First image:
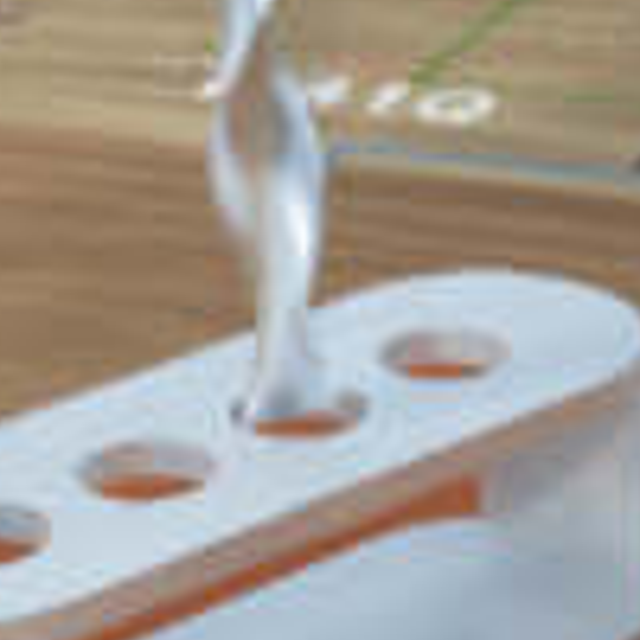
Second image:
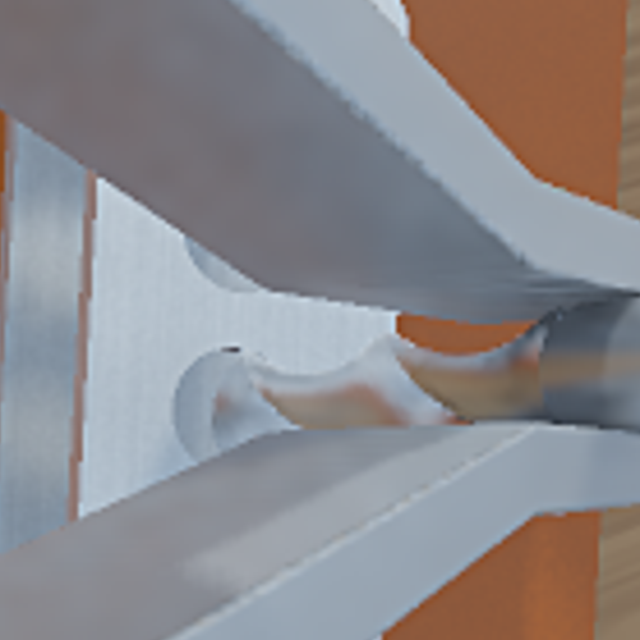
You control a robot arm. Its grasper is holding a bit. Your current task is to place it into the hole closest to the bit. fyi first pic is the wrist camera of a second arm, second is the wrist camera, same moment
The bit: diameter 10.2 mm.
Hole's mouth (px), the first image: x=299, y=409
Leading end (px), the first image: x=292, y=408
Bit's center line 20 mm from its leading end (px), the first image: x=266, y=190
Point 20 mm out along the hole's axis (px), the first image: x=287, y=195
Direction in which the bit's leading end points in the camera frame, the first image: [0.13, 0.98, 0.12]
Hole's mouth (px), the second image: x=233, y=411
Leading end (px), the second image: x=236, y=404
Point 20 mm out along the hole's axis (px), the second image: x=320, y=402
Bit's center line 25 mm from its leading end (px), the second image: x=370, y=391
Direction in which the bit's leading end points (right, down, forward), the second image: [-0.59, -0.01, 0.81]
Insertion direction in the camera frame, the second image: [-0.52, -0.01, 0.86]
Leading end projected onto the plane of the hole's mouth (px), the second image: x=235, y=404
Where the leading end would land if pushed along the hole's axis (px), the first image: x=292, y=411

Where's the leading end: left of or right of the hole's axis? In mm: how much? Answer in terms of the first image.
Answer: 0.6 mm left

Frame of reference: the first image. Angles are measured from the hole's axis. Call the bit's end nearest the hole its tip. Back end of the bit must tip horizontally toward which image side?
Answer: Right

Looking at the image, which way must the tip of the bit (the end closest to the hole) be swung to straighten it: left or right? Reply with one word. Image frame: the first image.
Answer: left

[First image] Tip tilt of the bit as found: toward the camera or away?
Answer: As found, the tip is tilted 3° toward the camera.

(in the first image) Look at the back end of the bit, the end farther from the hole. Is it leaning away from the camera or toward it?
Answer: Away
